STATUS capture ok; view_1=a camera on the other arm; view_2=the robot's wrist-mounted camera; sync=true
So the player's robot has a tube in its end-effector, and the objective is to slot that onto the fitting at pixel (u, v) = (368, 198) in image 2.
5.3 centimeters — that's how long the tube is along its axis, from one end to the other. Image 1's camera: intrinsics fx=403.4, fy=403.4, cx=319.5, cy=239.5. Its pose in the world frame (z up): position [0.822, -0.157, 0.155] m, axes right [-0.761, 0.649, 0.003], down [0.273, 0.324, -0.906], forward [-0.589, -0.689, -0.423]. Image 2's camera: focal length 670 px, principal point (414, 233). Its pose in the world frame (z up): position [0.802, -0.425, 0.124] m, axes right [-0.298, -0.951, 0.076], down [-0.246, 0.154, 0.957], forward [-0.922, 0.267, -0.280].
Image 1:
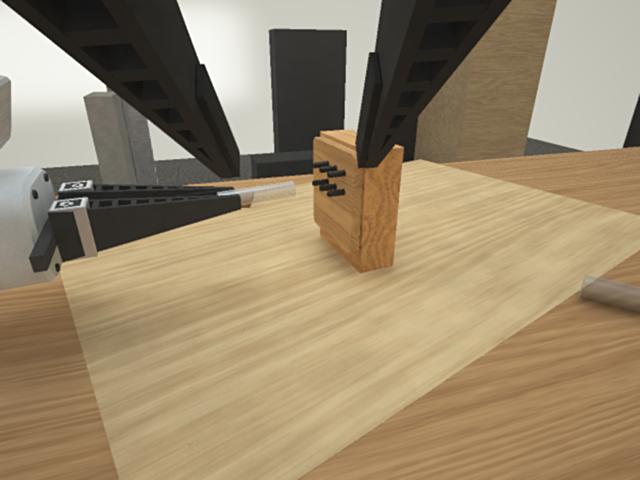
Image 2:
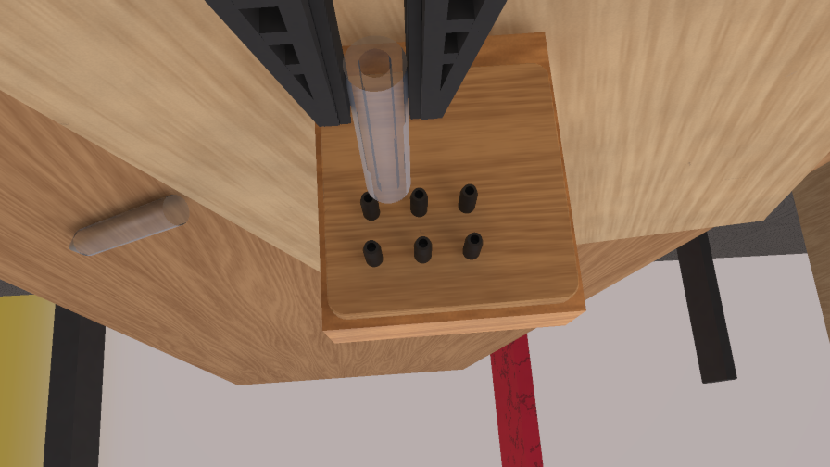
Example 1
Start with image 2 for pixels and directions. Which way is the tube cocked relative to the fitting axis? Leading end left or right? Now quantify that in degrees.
0 deg
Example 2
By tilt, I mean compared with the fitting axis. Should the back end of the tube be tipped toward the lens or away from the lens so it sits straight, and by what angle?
Toward the lens, 2°
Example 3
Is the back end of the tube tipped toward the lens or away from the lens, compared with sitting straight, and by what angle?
Away from the lens, 2°
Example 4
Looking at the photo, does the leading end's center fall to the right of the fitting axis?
Yes
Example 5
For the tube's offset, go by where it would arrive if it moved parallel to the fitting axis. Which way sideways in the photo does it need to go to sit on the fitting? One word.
left
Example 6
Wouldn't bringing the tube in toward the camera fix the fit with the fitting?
No
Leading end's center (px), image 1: (293, 188)
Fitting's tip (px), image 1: (327, 194)
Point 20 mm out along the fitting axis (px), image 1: (302, 197)
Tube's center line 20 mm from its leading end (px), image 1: (266, 193)
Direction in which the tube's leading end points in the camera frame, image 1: [0.92, -0.19, 0.35]
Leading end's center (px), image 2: (388, 183)
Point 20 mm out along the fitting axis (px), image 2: (362, 171)
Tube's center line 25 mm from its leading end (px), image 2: (383, 137)
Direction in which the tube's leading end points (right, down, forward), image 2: [0.01, 0.31, 0.95]
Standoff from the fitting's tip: 24 mm
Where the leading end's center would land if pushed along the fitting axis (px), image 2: (392, 213)
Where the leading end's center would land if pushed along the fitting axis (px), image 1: (324, 185)
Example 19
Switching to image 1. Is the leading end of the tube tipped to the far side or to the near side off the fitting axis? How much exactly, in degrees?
1 deg to the near side
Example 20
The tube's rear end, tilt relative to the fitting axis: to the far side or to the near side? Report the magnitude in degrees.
1 deg to the far side
